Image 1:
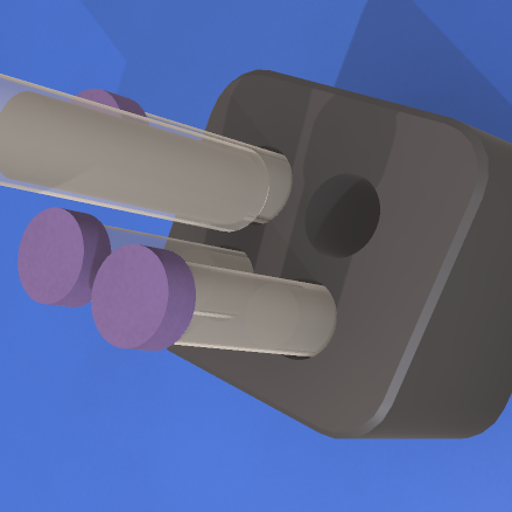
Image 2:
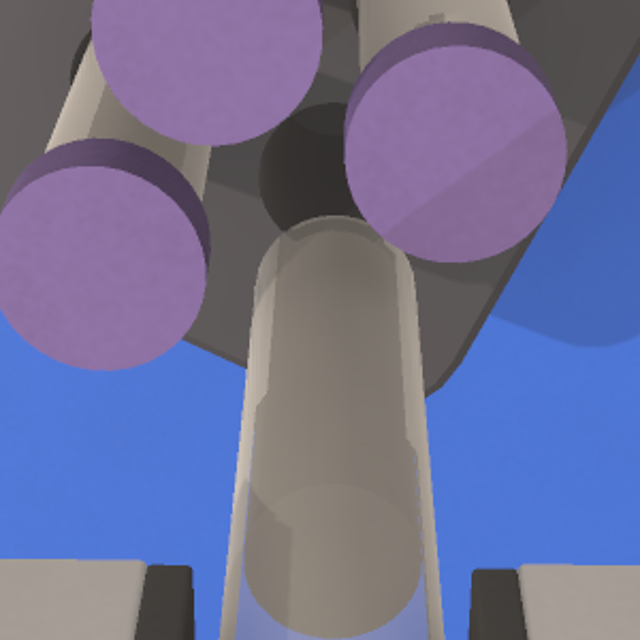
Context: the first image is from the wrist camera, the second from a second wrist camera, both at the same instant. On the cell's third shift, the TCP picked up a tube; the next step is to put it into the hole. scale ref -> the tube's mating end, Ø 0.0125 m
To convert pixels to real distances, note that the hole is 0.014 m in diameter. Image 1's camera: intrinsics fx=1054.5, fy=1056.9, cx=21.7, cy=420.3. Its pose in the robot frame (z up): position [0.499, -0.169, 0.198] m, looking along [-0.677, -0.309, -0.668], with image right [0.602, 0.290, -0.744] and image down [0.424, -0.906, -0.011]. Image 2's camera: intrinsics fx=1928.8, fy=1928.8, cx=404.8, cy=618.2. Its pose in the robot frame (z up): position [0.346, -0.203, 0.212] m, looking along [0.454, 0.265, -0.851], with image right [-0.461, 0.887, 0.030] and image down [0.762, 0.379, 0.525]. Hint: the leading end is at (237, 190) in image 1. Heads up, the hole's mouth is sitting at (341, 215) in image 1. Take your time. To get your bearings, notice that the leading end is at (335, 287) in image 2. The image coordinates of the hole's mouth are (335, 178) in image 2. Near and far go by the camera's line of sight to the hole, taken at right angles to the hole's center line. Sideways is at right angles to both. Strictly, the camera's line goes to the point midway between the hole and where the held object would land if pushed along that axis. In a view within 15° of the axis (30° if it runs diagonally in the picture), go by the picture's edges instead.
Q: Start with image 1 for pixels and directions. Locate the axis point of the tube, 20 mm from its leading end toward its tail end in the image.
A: (148, 168)
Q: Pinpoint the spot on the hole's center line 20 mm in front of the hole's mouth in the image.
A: (270, 197)
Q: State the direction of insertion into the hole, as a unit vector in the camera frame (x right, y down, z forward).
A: [0.74, 0.01, 0.67]
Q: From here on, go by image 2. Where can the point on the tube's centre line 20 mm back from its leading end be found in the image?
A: (334, 395)
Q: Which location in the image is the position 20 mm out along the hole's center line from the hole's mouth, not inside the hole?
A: (335, 259)
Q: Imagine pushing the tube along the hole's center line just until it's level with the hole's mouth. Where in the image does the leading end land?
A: (335, 172)
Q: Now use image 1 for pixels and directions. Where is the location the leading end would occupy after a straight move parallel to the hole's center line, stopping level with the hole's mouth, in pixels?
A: (338, 216)
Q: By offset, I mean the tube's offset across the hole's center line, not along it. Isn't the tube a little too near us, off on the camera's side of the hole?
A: No
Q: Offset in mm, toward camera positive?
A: -1 mm
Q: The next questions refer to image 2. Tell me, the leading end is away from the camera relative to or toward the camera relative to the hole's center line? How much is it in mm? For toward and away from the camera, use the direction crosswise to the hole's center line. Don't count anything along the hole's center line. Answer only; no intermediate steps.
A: Toward, 1 mm
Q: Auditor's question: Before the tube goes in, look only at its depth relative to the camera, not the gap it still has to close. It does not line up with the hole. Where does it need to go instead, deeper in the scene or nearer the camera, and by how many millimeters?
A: Deeper in the scene, 1 mm
